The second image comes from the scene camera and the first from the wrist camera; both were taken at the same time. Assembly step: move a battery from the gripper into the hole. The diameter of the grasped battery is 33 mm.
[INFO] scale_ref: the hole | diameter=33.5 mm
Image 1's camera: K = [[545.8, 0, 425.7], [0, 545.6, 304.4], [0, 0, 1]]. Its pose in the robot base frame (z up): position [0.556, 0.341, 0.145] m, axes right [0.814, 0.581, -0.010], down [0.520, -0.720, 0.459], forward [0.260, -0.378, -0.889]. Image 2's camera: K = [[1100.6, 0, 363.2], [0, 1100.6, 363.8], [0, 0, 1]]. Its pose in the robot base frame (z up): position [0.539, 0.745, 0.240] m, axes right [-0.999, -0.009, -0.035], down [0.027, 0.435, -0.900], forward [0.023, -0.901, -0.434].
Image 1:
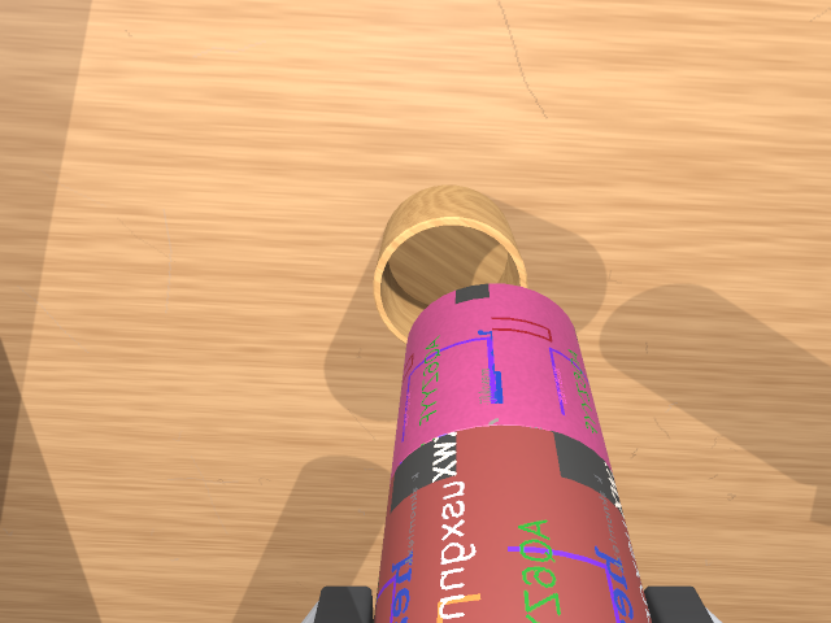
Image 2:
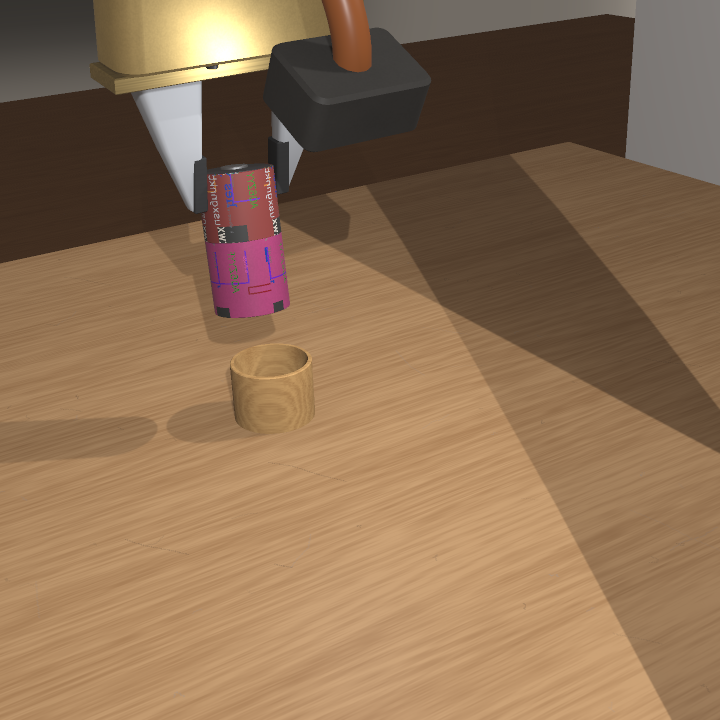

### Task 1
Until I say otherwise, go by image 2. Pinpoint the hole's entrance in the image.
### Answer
(270, 360)

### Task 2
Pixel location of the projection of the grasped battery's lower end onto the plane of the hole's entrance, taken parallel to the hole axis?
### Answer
(257, 364)

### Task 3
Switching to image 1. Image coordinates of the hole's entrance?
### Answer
(450, 291)

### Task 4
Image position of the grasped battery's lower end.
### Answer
(490, 351)

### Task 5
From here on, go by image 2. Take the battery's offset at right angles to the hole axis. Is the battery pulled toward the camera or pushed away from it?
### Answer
pulled

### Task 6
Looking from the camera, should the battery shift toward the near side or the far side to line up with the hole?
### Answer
Far side

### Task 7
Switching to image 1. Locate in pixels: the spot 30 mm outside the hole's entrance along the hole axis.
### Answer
(454, 360)

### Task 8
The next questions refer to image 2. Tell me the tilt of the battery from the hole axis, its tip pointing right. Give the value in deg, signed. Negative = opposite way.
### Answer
3

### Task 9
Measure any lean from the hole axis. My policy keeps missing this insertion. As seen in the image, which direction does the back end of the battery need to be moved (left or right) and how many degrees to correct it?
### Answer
Right, 3 degrees

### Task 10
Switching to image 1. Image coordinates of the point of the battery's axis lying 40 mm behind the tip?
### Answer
(503, 548)

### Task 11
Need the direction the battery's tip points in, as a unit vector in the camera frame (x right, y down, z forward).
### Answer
[0.05, -0.60, 0.80]

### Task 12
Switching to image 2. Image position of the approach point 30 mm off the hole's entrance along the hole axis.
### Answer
(266, 298)

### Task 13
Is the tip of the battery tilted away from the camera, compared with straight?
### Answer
No

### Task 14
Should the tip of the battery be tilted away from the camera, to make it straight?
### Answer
Yes

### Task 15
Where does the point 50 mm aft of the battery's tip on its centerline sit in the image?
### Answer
(237, 194)

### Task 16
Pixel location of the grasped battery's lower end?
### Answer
(252, 308)

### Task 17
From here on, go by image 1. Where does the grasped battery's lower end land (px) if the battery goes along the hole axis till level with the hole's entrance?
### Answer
(480, 291)

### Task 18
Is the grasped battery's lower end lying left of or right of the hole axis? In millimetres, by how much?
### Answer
Right, 7 mm

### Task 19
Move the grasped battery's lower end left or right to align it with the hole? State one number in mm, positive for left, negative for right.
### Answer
7
